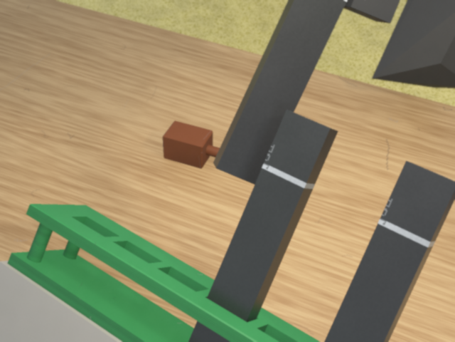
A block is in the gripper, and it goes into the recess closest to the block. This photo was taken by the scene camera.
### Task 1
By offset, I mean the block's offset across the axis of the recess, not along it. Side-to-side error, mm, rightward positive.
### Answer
3 mm
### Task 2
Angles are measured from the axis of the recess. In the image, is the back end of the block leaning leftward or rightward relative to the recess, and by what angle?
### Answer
Rightward, 2°
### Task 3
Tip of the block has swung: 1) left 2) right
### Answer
1
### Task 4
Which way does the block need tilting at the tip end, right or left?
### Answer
Right
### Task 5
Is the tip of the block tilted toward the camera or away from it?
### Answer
away
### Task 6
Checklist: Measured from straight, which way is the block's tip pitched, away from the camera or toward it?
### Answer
The tip is pitched 2° away from the camera.
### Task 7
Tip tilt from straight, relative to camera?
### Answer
2° away from the camera.
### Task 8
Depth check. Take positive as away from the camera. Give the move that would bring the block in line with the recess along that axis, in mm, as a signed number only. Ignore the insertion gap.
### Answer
-3
